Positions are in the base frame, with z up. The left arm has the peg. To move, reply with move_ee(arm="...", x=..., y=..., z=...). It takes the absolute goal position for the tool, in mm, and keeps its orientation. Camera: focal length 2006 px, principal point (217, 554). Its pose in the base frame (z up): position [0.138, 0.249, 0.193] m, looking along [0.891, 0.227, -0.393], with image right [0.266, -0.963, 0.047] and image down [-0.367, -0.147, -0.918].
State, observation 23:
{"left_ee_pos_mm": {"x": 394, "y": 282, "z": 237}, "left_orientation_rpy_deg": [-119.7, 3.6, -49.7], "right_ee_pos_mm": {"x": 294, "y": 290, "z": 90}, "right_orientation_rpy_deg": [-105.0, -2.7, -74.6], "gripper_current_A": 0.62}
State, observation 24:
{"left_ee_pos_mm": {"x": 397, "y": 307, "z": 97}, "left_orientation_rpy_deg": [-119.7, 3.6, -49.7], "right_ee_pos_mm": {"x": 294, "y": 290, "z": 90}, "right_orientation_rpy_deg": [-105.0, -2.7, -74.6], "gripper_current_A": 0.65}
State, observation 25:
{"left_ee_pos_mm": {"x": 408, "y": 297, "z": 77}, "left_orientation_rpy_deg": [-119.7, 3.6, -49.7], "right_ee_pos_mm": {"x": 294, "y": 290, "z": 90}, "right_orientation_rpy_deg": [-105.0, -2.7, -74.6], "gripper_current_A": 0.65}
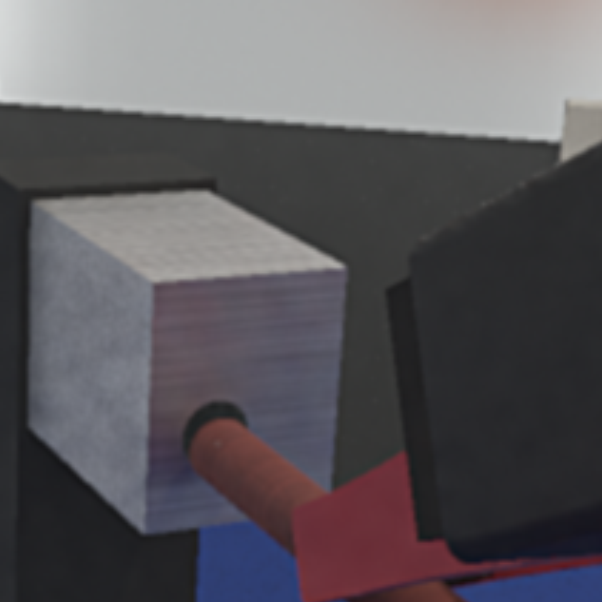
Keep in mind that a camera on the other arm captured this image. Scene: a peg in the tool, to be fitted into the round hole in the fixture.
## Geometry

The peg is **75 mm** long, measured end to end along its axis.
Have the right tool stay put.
move_ee(arm="right", x=294, y=290, z=90)
